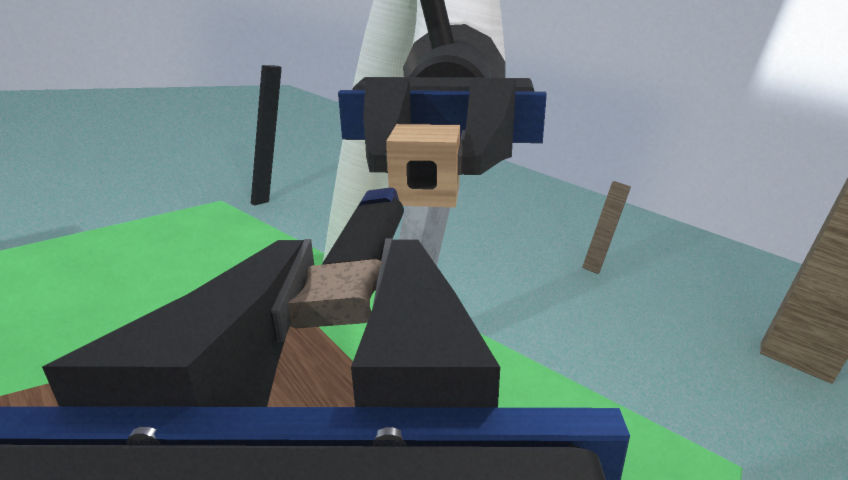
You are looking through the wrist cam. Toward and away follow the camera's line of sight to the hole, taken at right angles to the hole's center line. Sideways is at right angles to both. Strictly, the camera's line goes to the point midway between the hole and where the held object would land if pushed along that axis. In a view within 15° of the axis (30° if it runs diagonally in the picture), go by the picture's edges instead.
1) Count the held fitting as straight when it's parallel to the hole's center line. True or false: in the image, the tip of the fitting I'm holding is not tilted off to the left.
True
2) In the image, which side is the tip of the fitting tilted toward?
Right
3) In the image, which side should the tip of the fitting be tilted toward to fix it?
Left
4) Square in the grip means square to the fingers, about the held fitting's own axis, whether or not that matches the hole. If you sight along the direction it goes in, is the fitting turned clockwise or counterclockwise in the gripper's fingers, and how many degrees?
Counterclockwise, 11 degrees
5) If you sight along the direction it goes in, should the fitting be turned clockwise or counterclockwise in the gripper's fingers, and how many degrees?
Clockwise, 11 degrees
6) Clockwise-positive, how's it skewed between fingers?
-11°
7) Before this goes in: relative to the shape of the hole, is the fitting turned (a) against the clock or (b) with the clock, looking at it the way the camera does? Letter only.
a
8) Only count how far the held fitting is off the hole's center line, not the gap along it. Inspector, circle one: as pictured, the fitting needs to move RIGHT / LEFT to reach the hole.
Right
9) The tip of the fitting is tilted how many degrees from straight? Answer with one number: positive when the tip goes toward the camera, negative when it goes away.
+3°
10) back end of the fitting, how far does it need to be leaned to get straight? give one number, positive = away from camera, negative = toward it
-3°
